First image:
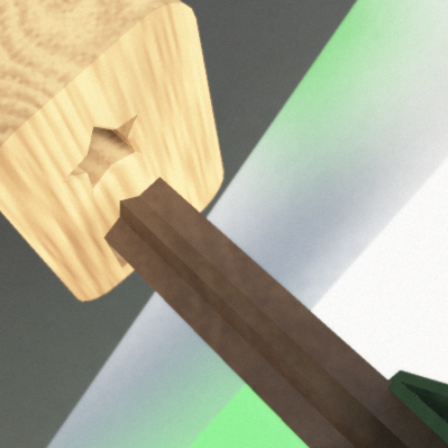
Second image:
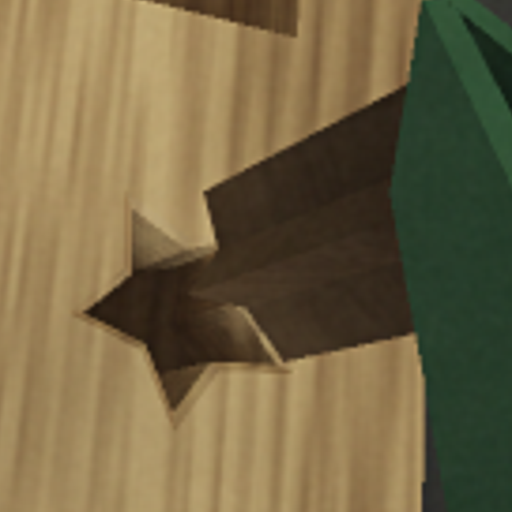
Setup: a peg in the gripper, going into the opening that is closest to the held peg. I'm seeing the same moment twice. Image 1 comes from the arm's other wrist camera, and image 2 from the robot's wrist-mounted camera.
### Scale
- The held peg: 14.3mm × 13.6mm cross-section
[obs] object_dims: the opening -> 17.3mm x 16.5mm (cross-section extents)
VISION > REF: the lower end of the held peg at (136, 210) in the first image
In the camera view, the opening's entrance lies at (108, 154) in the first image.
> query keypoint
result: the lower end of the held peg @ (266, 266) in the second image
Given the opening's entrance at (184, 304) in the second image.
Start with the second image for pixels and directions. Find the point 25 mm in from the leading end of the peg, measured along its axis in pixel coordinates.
(391, 220)
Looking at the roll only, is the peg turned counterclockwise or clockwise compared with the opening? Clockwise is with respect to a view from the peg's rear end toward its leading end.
Counterclockwise
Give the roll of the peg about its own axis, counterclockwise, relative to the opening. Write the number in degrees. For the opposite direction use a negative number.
14
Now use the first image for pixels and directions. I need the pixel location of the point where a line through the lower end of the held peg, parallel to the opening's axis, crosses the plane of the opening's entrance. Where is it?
(98, 174)
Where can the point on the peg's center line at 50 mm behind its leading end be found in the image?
(376, 439)
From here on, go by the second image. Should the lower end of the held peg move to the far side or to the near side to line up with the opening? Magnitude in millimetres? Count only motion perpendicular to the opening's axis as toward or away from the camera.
Near side, 4.3 mm
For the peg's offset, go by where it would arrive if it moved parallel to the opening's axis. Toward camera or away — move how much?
4.3 mm toward the camera.
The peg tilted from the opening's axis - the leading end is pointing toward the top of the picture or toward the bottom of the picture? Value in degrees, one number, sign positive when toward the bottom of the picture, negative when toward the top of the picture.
0
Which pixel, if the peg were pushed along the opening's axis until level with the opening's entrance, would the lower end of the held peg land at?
(223, 281)
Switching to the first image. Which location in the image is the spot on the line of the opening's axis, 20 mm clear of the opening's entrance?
(185, 226)
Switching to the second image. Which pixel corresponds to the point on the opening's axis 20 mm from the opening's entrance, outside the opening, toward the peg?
(265, 277)
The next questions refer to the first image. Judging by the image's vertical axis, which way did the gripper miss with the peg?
Down
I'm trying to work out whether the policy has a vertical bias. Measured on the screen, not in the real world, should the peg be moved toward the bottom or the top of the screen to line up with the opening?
Top
